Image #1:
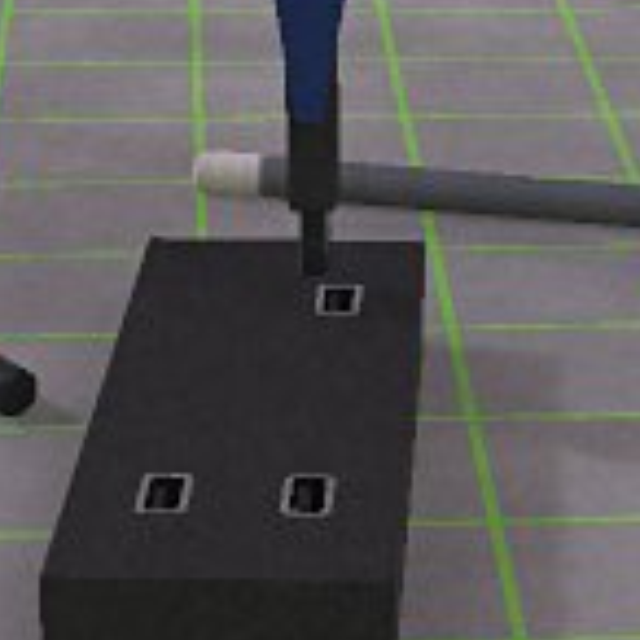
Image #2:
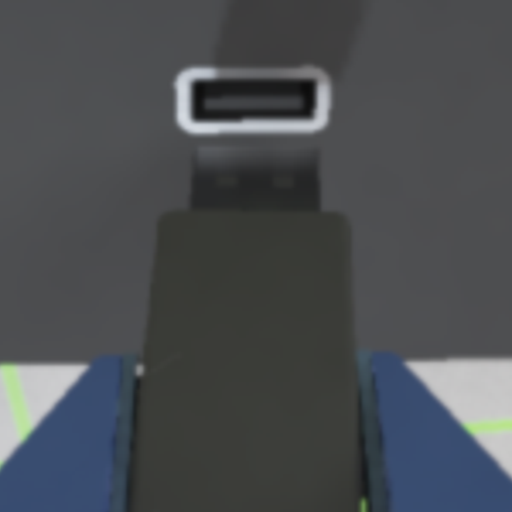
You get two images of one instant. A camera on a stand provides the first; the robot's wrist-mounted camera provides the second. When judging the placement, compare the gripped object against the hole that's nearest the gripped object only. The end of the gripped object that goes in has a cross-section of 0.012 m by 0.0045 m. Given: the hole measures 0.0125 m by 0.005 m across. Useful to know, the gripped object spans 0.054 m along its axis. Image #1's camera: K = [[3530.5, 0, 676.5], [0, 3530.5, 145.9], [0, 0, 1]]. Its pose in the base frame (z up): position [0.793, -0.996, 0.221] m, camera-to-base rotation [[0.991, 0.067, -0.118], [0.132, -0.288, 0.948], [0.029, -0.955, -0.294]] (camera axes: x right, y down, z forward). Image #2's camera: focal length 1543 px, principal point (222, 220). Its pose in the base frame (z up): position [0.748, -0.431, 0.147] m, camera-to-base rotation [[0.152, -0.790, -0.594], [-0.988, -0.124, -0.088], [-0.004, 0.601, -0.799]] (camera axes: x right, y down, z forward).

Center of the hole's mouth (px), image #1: (338, 299)
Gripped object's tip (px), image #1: (316, 267)
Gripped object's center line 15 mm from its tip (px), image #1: (314, 181)
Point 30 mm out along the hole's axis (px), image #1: (338, 129)
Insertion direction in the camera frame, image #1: [-0.03, 0.96, 0.29]
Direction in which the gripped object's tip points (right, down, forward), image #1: [-0.01, 0.96, 0.26]
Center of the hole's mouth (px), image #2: (252, 100)
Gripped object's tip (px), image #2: (256, 164)
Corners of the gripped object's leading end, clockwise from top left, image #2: (194, 145), (319, 145), (318, 183), (195, 182)
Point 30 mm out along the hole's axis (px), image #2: (257, 295)
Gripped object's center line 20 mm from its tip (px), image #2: (252, 300)
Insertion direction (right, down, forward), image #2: [0.00, -0.60, 0.80]
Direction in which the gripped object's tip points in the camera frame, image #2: [0.04, -0.62, 0.79]
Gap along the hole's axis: 0.57 cm
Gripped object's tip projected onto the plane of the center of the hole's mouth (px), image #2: (256, 131)
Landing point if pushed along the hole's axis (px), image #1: (316, 299)
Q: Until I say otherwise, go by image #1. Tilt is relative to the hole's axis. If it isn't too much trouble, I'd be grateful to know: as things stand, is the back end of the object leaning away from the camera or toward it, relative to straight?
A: Away
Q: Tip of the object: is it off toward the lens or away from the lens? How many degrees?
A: Toward the lens, 2°
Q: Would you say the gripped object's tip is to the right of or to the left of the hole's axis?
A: Left
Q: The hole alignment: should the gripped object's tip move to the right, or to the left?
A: Right
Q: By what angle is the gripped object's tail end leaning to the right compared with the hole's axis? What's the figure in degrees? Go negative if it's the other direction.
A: -1
